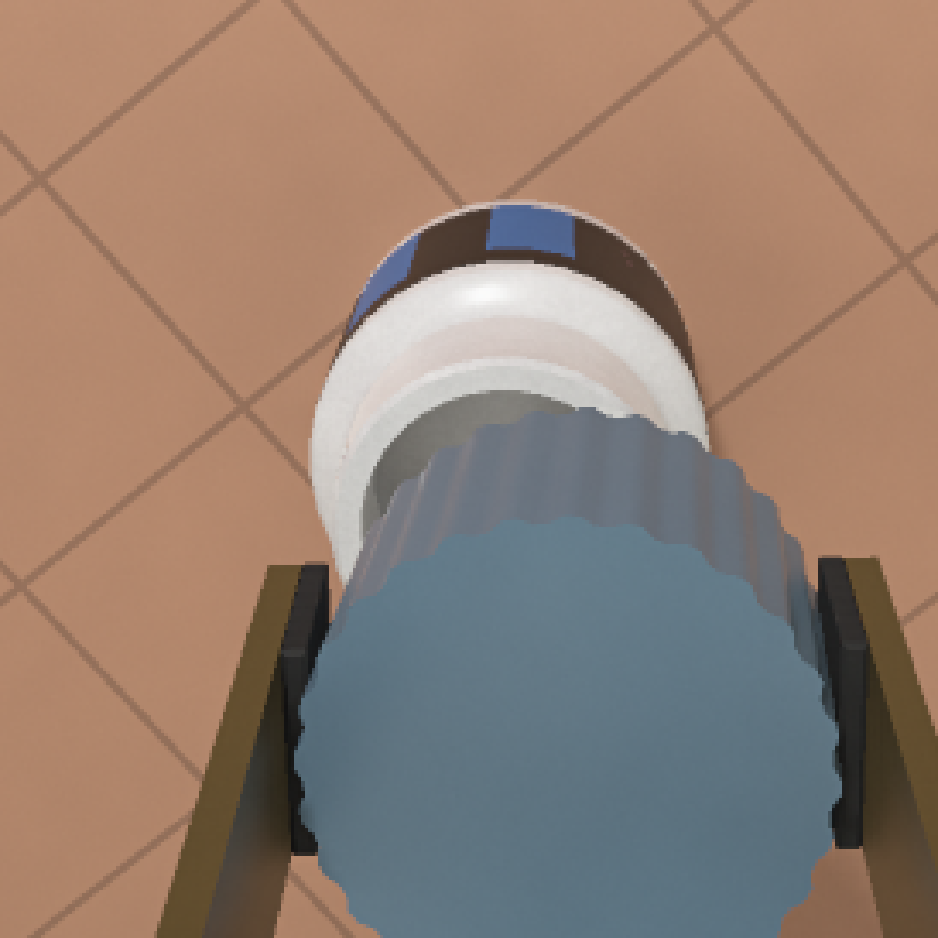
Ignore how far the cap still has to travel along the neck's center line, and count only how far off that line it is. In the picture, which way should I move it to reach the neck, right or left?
left

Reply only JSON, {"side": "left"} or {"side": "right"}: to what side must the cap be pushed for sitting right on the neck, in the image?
{"side": "left"}

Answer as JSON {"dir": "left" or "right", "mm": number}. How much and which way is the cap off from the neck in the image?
{"dir": "right", "mm": 8}

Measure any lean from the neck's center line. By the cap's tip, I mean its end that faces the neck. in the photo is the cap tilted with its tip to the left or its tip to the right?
right

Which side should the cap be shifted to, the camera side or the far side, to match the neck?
The far side, 3 mm.
